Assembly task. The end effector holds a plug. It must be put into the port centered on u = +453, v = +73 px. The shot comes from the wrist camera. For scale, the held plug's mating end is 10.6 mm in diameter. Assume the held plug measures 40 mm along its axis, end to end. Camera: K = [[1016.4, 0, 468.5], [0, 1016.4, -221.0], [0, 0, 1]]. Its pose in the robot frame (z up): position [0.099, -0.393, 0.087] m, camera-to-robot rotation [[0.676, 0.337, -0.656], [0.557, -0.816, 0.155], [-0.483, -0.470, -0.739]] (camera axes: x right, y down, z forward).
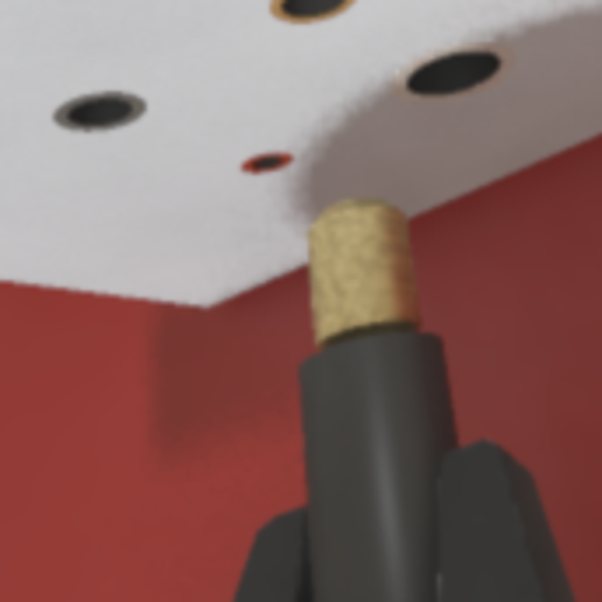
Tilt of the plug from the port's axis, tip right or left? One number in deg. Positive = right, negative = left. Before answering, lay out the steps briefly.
Tip at (355, 211)
30 mm back along its center line: (393, 556)
If it were straight, that would be at (410, 552)
The difference has a component of 16.3 px left
At about 11.59 px/mm, that's 16.3 / 11.59 = 1.4 mm
Its back end leans asin(1.4 / 30) = 3° that way, so its tip points right
=> +3
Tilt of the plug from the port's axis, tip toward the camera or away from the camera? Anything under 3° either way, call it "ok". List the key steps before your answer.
If it were straight, the plug would be seen about 72° from end-on
It's seen about 71° from end-on
Its back end leans 72 - 71 = 1° toward the camera, so its tip points away from the camera
=> ok
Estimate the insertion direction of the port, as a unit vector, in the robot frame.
[-0.82, 0.58, 0.00]
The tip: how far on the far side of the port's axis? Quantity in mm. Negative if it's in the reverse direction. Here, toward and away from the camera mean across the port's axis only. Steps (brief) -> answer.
Tip at (355, 211), port at (453, 73)
Gap along the axis ≈ 9.9 mm
Pushed straight in, it lands at (341, 122)
Its miss has a component of 21.5 px away from the camera
Scale that way ≈ 3.62 px/mm
Offset = 21.5 / 3.62 = 5.9 mm
=> +5.9
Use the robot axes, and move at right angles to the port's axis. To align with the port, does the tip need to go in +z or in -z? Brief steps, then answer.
Move right ≈ 13.3 mm, along [0.51, 0.72, -0.47]
Move away from the camera ≈ -5.9 mm, along [-0.27, -0.39, -0.88]
z: 13.3 × -0.47 + -5.9 × -0.88 = -1.1 mm
=> -z
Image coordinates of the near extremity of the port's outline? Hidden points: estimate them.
(451, 52)
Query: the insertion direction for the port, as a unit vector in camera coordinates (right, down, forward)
[-0.23, -0.74, 0.63]
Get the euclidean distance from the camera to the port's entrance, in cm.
11.7 cm
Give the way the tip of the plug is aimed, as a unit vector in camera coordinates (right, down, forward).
[-0.19, -0.74, 0.65]
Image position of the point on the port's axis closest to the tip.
(474, 161)
